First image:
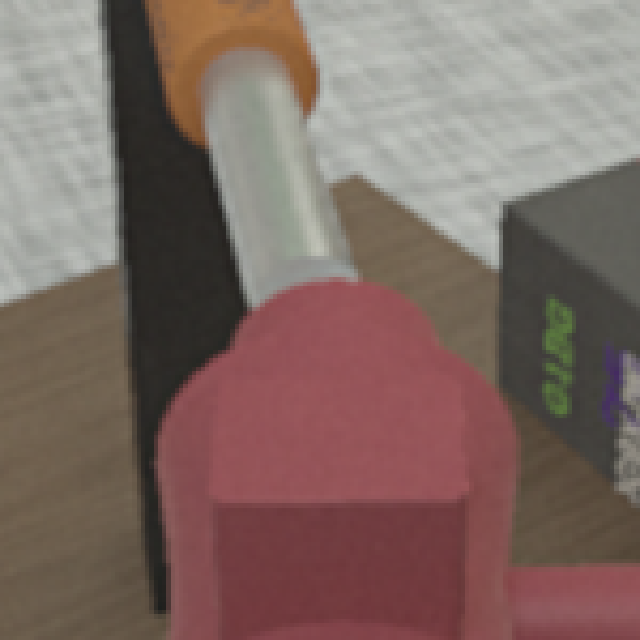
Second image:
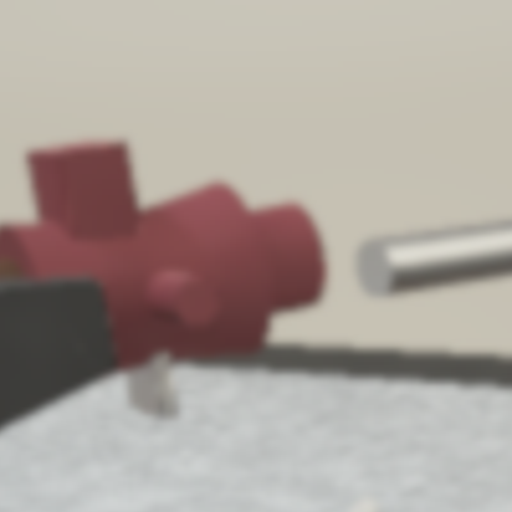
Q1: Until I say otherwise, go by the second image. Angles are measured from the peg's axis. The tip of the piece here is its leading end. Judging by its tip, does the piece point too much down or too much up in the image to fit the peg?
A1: up
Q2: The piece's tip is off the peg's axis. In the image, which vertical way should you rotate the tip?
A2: Down
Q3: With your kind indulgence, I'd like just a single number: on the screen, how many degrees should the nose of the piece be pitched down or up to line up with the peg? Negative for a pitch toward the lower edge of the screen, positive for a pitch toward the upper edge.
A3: -4°
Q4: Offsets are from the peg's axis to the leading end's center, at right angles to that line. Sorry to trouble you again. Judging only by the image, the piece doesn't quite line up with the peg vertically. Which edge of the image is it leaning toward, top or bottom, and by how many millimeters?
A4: Top, 4 mm
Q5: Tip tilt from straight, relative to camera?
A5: 10° toward the camera.
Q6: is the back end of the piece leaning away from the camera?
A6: yes
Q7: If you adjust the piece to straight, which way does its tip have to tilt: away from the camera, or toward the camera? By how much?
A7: Away from the camera, 10 degrees
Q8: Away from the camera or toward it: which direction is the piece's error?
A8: Toward the camera.
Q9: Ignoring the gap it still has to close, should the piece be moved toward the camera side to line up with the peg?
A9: No
